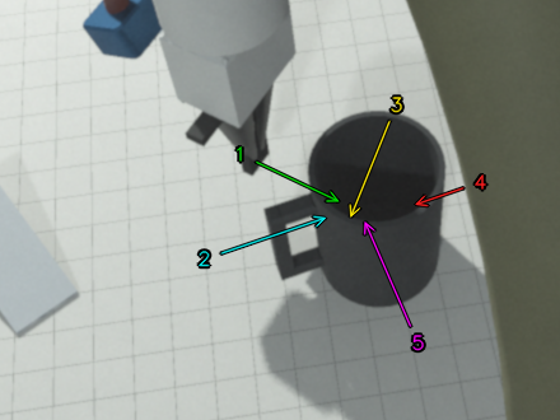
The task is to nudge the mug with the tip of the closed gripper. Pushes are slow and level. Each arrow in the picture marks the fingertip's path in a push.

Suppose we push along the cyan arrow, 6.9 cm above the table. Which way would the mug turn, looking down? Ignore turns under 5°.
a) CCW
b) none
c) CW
b
